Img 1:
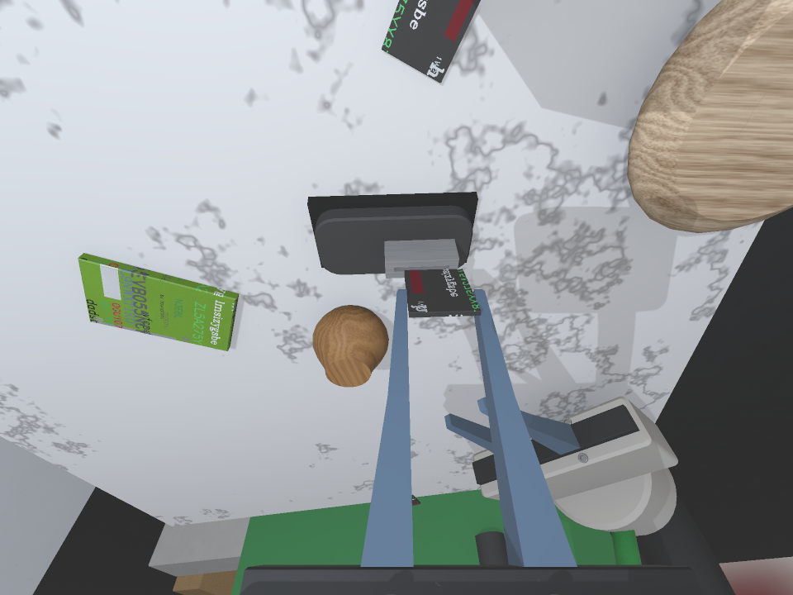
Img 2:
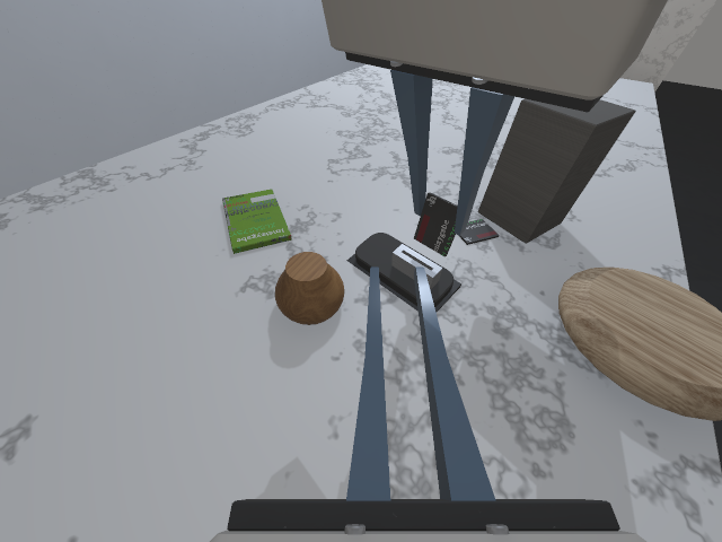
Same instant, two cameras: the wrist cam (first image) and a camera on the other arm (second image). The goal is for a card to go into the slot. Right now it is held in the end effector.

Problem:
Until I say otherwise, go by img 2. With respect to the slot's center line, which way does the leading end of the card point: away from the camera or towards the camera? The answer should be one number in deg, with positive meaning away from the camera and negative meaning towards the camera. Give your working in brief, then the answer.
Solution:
Leading end at x=429, y=247
30 mm back along its center line: x=445, y=204
If it were straight, that would be at x=437, y=210
The difference has a component of 8.8 px away from the camera
At about 1.17 px/mm, that's 8.8 / 1.17 = 7.5 mm
Its rear end leans asin(7.5 / 30) = 14° that way, so its leading end points towards the camera
Final answer: -14
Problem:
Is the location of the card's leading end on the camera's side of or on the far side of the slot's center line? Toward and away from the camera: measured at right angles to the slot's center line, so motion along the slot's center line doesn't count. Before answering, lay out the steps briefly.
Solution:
Img 2: leading end at x=429, y=247, slot at x=416, y=259
Img 1: leading end at x=433, y=271, slot at x=421, y=268
Let g be the gap along the axis, d the offset away from img 2's camera, and s the offset to the right in img 2
s ≈ 6.5 mm
In img 2 it looks 9.0 mm out along the axis: 0.65 g + 0.76 d - 0.02 s = 9.0
In img 1 it looks 1.8 mm out along the axis: 0.68 g - 0.68 d - 0.26 s = 1.8
Solving: g = 9.2 mm, d = 4.1 mm
Final answer: far side
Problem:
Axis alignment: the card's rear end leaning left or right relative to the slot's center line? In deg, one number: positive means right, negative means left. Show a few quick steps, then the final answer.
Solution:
Leading end at x=429, y=247
30 mm back along its center line: x=445, y=204
If it were straight, that would be at x=437, y=210
The difference has a component of 7.4 px right
At about 1.84 px/mm, that's 7.4 / 1.84 = 4.0 mm
Its rear end leans asin(4.0 / 30) = 8° that way, so its leading end points left
Final answer: 8
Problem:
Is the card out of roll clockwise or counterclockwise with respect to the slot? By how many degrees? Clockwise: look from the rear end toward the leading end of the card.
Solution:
clockwise, 1°
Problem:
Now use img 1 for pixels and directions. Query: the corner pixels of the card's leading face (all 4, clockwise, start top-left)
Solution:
x=404, y=269, x=462, y=268, x=462, y=273, x=404, y=274
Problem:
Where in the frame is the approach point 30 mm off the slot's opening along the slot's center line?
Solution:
x=428, y=321
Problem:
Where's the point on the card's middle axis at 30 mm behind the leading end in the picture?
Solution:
x=444, y=311
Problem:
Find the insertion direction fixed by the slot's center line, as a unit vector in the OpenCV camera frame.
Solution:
[-0.04, -0.73, 0.68]
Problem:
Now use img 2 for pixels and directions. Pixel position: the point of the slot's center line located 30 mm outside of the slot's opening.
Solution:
x=422, y=225
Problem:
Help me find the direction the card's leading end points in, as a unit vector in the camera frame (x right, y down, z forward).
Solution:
[-0.14, 0.76, 0.64]
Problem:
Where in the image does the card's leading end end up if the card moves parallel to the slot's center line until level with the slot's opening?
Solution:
x=427, y=256
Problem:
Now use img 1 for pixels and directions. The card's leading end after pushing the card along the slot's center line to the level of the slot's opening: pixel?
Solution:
x=430, y=256
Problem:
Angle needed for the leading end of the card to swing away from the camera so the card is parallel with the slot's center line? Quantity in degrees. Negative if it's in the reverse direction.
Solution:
-16
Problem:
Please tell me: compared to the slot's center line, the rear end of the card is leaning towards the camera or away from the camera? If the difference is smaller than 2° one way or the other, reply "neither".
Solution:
towards
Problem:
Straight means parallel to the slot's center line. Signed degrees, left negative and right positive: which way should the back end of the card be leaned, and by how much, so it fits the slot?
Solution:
-2°
